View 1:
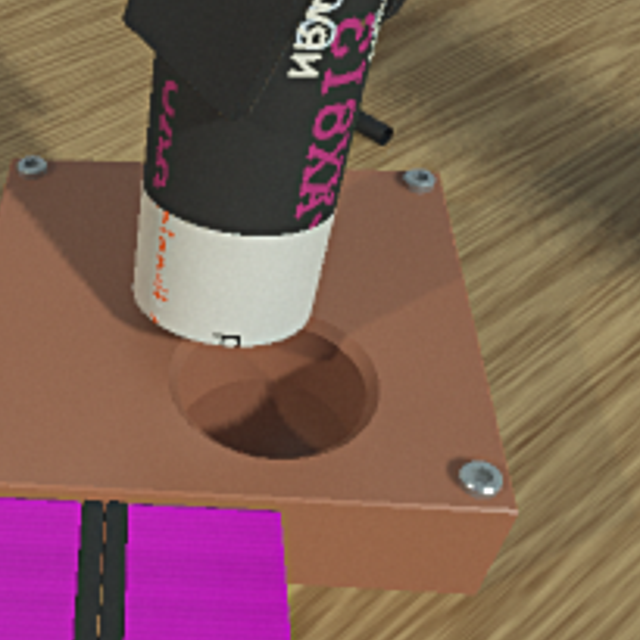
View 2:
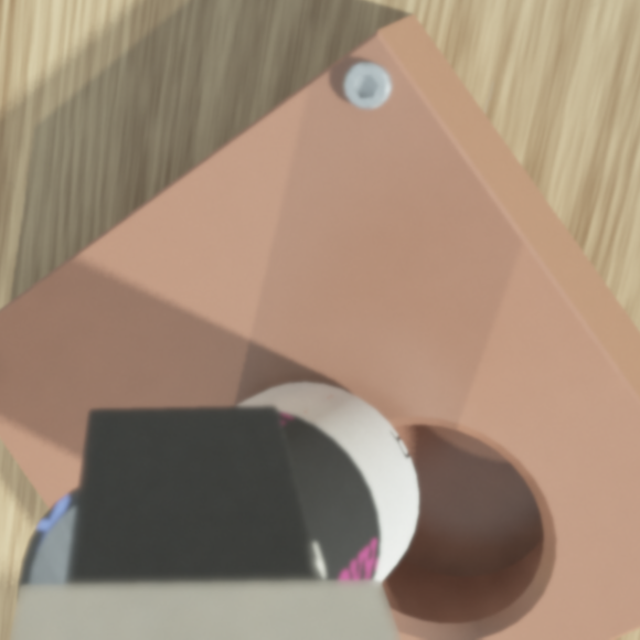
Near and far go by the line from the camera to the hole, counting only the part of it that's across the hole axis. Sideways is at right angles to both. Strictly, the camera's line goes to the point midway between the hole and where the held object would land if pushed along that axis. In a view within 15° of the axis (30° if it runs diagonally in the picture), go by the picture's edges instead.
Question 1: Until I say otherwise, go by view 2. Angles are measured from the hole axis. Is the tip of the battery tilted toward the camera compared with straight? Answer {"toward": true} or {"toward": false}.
{"toward": false}
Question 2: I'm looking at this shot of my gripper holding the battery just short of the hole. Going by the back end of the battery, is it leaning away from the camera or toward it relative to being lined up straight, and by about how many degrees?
Toward the camera, 8°
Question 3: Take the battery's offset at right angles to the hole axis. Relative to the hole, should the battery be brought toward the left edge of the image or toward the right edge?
It should be brought toward the right edge.
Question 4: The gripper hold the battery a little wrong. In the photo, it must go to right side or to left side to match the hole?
Right side
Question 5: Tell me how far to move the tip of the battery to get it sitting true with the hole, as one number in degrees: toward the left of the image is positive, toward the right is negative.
6°
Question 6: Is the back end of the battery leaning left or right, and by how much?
Left, 6°
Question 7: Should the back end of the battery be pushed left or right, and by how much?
Right, 6°
